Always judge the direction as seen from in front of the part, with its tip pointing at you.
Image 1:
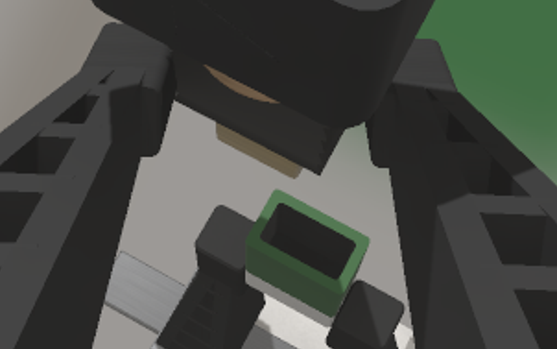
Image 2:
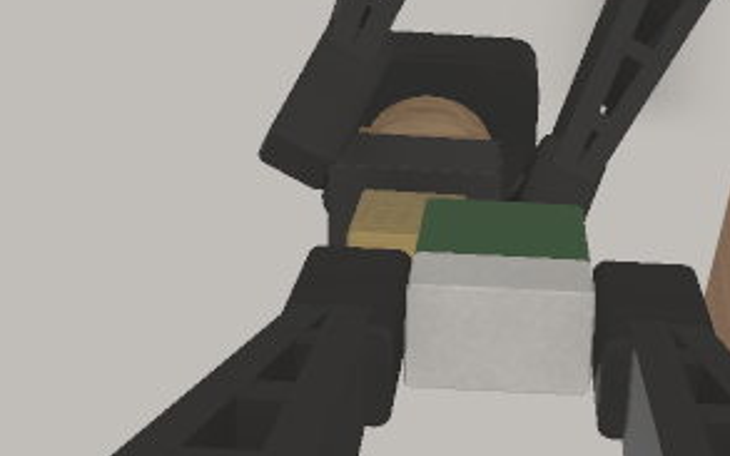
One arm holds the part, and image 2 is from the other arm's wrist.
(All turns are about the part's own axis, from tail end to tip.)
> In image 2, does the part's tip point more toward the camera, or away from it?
toward

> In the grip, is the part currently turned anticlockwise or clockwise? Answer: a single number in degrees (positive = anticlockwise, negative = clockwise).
26
